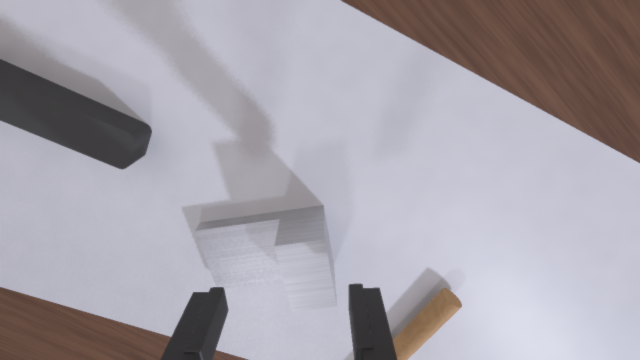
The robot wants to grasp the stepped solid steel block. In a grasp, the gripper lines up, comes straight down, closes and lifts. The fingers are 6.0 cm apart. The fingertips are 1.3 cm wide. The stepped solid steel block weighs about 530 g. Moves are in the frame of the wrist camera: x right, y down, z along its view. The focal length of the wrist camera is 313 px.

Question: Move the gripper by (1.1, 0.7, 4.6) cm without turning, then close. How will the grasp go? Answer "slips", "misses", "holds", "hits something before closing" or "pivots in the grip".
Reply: holds

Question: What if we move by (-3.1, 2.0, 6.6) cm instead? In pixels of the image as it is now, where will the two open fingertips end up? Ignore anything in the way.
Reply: (210, 291) and (295, 289)

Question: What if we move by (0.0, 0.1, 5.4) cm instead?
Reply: (250, 269) and (341, 266)
